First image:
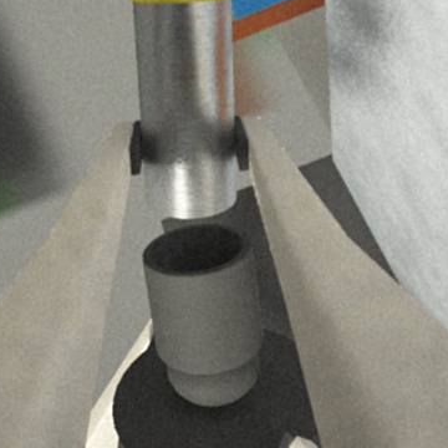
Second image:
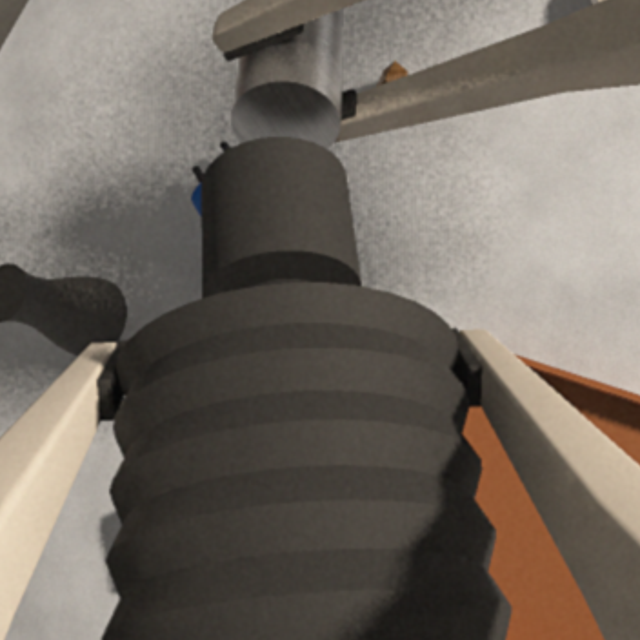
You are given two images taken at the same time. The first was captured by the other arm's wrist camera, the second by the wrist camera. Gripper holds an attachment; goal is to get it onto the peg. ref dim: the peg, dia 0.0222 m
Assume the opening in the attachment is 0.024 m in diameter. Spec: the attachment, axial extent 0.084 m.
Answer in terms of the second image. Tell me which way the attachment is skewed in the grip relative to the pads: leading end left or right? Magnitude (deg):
left, 2°
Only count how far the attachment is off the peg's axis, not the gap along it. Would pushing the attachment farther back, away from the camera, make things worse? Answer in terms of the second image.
Yes
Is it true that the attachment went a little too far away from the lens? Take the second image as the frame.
Yes
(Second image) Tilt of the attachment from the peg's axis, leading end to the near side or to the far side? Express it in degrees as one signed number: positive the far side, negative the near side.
-2
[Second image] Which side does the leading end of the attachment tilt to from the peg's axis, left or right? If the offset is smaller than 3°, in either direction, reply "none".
left
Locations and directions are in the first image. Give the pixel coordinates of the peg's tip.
(190, 196)
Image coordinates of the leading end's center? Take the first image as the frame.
(196, 247)
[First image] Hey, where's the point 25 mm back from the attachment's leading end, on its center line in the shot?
(209, 337)
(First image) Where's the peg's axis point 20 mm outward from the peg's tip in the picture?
(194, 268)
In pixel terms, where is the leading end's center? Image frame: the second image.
(274, 185)
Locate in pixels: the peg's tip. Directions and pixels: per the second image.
(285, 123)
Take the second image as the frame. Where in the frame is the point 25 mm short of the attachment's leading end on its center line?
(282, 297)
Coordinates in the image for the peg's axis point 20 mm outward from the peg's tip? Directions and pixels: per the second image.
(278, 200)
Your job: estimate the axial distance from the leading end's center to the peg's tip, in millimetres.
15 mm
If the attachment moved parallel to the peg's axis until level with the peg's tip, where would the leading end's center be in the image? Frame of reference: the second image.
(279, 129)
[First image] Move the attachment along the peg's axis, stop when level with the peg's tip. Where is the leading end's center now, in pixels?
(193, 192)
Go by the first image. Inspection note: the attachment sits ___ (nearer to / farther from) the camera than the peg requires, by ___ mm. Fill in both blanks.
Farther from, 2 mm
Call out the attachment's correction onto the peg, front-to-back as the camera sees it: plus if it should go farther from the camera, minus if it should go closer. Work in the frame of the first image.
-2 mm
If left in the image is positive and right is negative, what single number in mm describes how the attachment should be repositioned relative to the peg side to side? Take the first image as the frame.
+1 mm
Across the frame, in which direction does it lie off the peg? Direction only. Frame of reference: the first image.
right
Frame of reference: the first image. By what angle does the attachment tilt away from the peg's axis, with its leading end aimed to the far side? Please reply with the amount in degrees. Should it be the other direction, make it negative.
5
